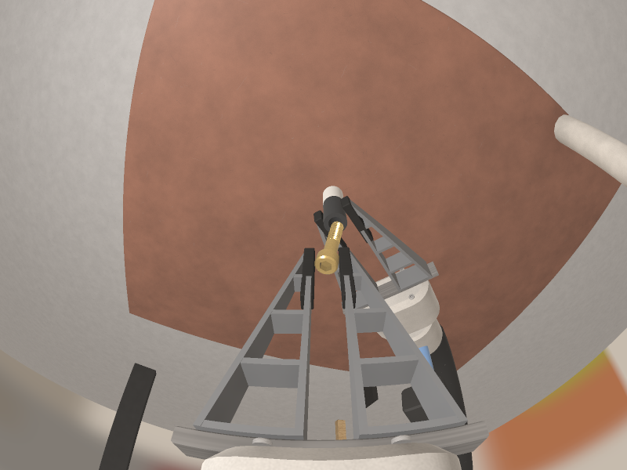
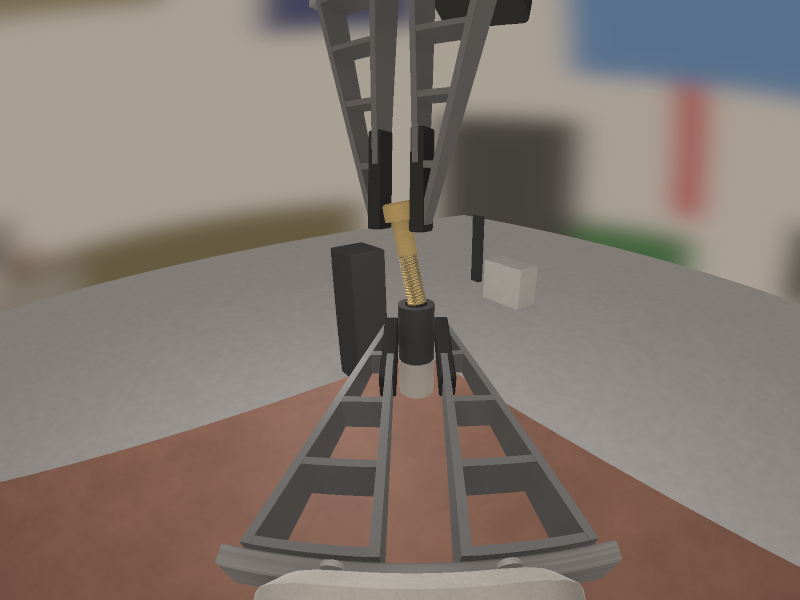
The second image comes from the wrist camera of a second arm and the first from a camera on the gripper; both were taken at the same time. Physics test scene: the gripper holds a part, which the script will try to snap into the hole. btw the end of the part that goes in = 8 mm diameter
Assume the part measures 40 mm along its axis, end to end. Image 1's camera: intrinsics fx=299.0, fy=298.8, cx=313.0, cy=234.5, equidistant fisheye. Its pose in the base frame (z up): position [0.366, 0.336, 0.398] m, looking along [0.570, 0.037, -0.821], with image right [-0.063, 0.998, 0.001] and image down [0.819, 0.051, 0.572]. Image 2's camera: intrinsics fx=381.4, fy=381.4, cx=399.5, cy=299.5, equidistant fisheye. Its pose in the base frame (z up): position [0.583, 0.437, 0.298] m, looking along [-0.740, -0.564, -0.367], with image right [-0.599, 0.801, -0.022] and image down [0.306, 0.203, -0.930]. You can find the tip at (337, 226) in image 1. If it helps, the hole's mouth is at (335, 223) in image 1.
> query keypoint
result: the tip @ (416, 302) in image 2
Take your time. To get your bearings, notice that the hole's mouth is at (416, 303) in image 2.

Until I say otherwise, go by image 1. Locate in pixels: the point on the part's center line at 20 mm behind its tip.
(332, 244)
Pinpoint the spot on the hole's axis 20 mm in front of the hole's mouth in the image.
(337, 241)
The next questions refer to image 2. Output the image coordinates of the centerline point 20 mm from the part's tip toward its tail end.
(407, 253)
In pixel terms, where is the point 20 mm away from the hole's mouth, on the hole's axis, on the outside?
(415, 255)
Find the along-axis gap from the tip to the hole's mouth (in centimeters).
0.11
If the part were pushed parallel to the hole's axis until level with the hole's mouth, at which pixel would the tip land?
(416, 305)
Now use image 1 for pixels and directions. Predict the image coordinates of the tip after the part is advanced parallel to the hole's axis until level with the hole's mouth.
(337, 225)
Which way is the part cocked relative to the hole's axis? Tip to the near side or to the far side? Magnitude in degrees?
2° to the far side
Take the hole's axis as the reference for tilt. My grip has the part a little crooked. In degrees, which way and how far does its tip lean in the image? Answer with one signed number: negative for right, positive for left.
-12°
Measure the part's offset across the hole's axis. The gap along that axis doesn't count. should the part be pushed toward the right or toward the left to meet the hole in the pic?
toward the left
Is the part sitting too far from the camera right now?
Yes
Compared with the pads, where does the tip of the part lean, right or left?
right
